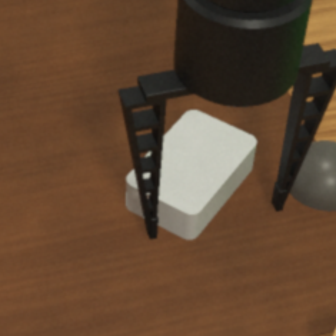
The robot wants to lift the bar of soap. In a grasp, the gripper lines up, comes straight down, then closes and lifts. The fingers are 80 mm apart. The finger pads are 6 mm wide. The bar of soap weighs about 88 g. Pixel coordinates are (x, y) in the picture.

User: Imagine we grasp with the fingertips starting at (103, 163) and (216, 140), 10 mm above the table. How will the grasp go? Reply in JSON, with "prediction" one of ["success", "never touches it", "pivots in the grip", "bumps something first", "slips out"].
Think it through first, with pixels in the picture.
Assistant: Way in: a finger hits the bar of soap at (226, 128).
Answer: {"prediction": "bumps something first"}
